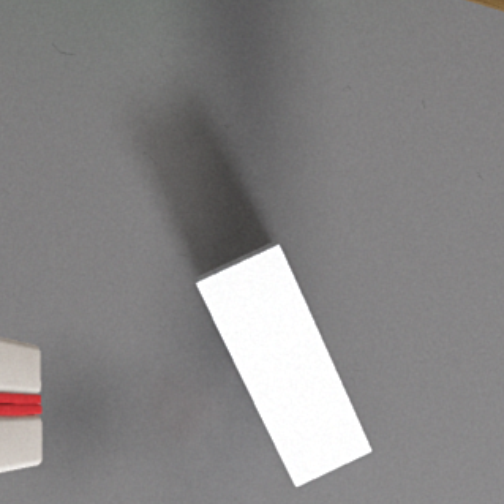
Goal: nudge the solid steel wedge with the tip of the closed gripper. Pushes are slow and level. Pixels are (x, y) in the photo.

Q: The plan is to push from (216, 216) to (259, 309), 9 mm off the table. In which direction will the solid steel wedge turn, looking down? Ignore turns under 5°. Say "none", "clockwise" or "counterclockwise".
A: none
